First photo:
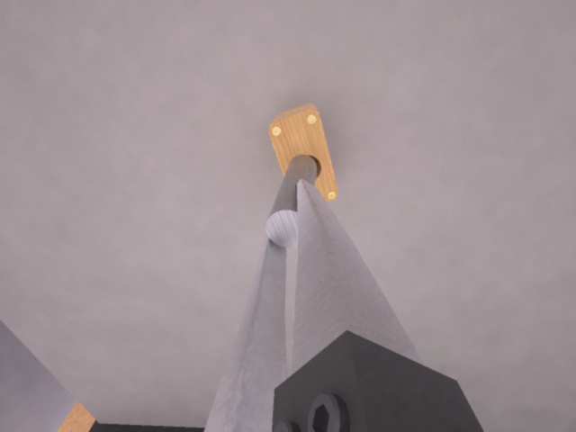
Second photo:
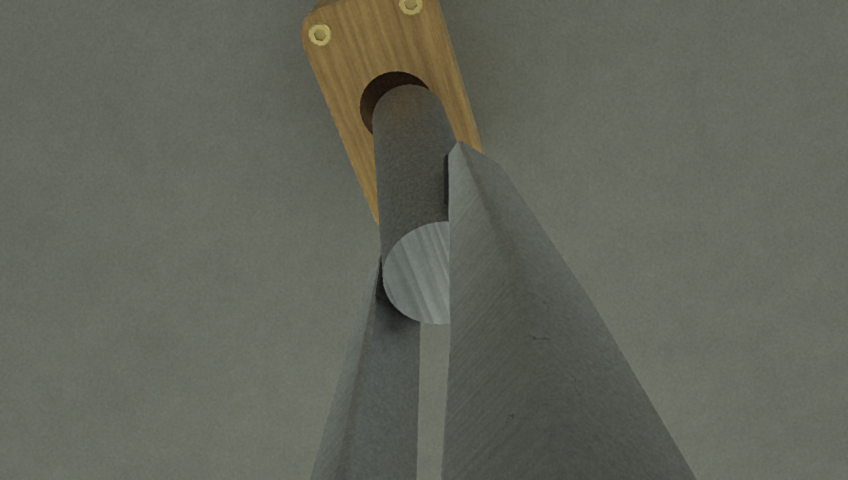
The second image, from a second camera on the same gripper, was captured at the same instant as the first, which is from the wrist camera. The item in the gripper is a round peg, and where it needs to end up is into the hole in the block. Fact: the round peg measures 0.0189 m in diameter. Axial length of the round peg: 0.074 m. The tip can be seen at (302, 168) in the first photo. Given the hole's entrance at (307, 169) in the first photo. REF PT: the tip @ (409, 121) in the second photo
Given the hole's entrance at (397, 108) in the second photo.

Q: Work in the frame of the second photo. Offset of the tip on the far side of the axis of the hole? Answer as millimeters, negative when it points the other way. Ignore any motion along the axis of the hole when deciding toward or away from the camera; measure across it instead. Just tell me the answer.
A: +2
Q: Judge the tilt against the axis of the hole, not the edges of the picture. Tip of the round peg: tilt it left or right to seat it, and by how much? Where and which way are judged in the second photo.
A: Right by 5°
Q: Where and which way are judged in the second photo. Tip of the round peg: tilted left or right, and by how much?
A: Left by 5°
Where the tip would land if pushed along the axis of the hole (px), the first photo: (302, 166)
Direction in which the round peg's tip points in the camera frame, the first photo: [0.13, -0.51, 0.85]
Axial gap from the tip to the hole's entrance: 4 mm
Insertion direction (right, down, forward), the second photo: [-0.01, -0.50, 0.87]
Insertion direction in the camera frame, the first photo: [0.05, -0.50, 0.86]
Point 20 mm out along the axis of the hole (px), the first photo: (307, 179)
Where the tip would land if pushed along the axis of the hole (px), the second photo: (409, 115)
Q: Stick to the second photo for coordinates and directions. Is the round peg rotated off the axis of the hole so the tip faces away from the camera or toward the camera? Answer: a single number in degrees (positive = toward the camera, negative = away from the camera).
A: -1
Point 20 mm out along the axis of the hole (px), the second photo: (394, 136)
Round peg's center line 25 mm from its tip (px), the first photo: (299, 183)
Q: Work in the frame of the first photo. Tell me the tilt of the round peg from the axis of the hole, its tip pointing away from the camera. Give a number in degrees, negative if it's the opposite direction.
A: 0
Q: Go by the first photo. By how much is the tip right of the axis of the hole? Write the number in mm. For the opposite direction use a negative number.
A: -3
